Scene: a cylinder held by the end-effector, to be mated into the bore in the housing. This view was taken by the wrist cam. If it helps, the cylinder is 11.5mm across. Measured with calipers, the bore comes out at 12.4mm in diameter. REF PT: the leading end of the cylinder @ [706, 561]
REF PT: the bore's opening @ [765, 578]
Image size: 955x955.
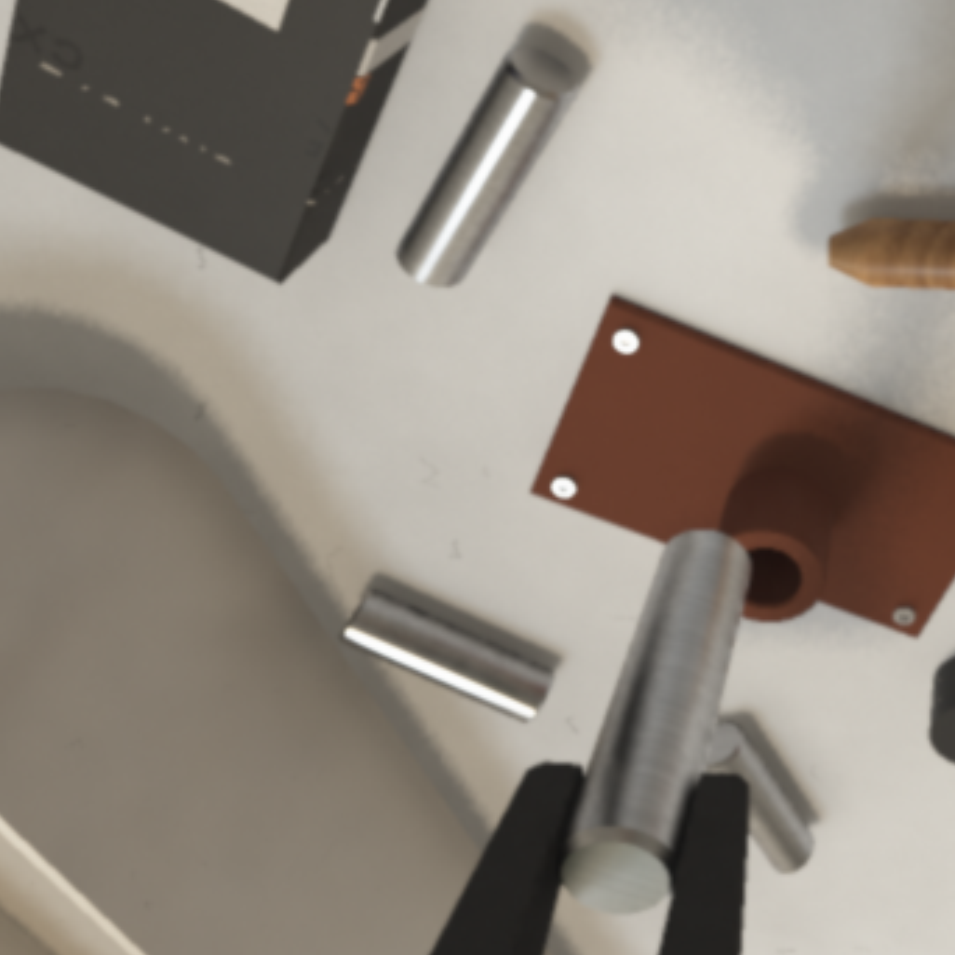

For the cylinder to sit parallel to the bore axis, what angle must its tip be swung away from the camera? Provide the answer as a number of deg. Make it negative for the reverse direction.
0
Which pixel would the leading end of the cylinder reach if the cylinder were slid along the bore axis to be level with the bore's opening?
[750, 408]
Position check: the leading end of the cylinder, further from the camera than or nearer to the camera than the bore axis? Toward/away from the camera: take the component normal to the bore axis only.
Nearer
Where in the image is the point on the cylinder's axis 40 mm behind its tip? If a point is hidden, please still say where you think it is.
[623, 849]
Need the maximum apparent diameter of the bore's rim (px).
73 px
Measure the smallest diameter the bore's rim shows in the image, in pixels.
57 px
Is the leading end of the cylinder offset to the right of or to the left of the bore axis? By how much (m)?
Left, 0.0089 m
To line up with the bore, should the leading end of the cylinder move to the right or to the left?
Right
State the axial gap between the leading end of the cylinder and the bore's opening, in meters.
0.0362 m
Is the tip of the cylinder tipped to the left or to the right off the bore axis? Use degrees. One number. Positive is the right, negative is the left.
0
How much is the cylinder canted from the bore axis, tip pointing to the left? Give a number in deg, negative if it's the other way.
0
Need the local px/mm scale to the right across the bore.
5.9
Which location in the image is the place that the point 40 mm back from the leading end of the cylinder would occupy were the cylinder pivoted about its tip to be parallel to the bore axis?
[624, 848]
